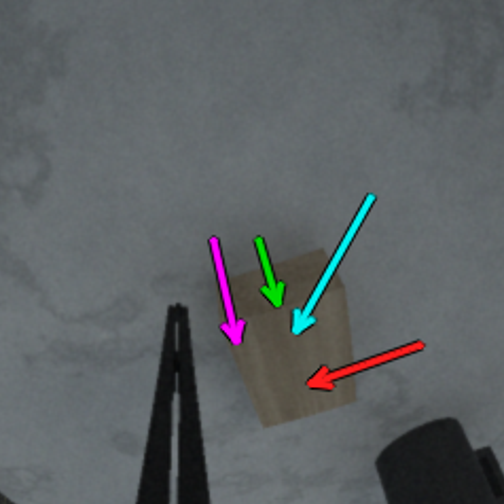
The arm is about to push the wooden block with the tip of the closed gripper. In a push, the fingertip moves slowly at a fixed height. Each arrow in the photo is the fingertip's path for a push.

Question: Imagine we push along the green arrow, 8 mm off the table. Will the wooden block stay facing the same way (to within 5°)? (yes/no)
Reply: yes
